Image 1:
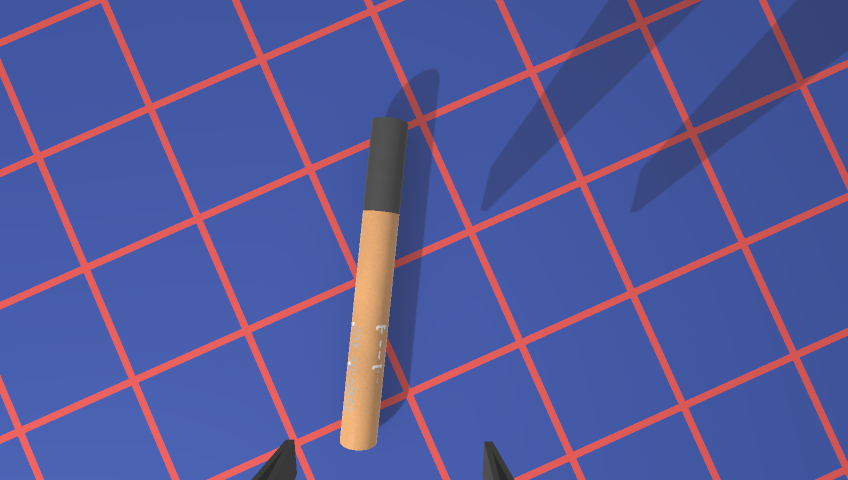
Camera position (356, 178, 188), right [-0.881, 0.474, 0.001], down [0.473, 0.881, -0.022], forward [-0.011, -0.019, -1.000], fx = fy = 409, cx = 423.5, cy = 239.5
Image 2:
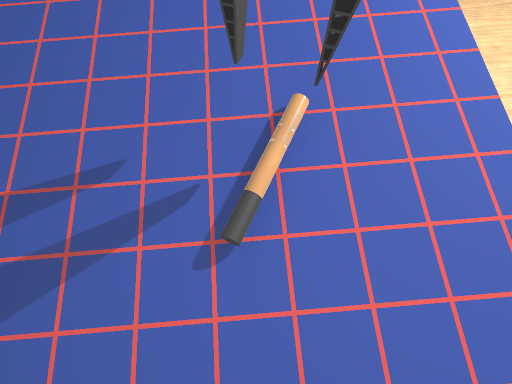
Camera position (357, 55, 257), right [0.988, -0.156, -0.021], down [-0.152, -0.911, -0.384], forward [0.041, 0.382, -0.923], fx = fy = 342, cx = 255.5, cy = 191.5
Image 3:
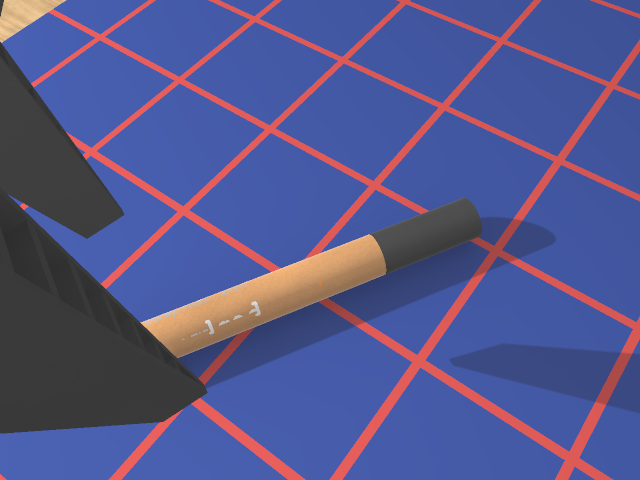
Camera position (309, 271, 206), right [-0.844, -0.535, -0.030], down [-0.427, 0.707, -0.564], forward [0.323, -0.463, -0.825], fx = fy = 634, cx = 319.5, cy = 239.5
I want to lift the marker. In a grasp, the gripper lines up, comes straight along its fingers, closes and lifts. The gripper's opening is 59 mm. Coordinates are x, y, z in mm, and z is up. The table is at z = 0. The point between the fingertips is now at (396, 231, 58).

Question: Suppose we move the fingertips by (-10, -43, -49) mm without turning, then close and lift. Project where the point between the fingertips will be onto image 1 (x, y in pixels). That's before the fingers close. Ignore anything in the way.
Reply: (372, 301)

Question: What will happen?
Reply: It's held firmly, and lifts cleanly.
